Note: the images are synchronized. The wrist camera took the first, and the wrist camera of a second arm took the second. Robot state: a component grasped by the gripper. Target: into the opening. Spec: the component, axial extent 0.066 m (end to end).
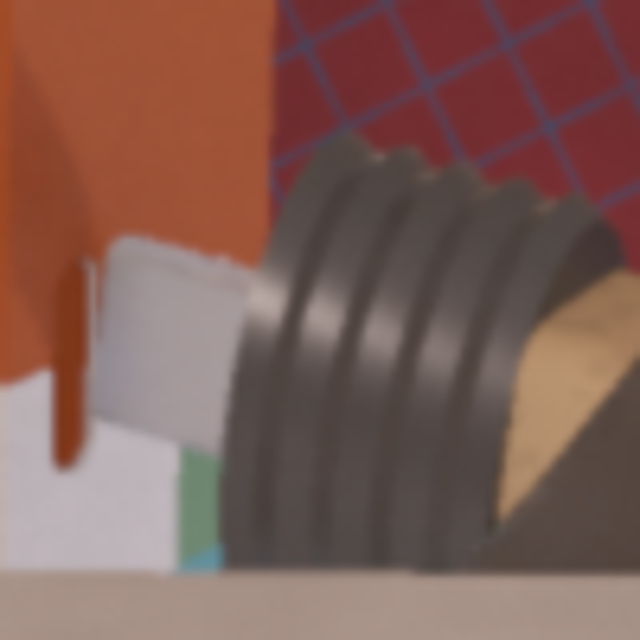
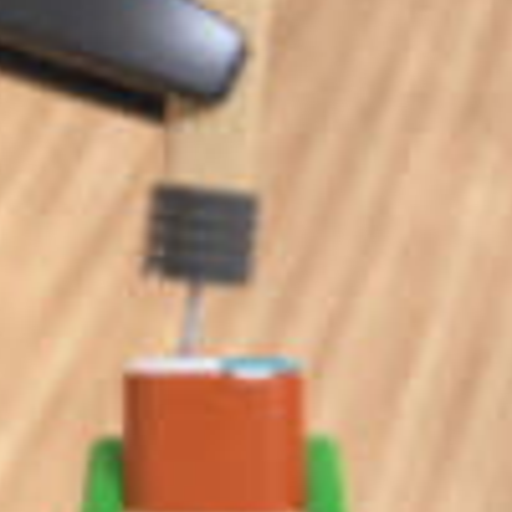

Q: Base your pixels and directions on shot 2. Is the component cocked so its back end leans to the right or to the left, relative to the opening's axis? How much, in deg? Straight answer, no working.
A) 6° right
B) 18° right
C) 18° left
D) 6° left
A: A
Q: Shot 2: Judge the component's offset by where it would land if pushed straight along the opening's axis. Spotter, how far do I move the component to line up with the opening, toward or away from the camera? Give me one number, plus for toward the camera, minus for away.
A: +1.3 mm
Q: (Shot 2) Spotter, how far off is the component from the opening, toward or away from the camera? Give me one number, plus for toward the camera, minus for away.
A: -1.3 mm
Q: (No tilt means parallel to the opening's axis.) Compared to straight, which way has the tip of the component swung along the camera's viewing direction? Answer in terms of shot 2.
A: Away from the camera
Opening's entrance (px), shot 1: (74, 367)
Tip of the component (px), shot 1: (109, 327)
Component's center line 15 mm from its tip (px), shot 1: (472, 432)
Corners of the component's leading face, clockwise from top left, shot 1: (106, 241), (130, 229), (112, 411), (89, 425)
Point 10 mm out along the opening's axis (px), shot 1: (300, 426)
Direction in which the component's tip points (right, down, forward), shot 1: [-0.93, -0.25, 0.26]
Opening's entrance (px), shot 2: (173, 357)
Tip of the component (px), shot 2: (187, 352)
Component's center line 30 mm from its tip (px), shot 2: (217, 85)
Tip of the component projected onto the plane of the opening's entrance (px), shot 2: (187, 357)
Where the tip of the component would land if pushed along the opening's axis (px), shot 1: (98, 324)
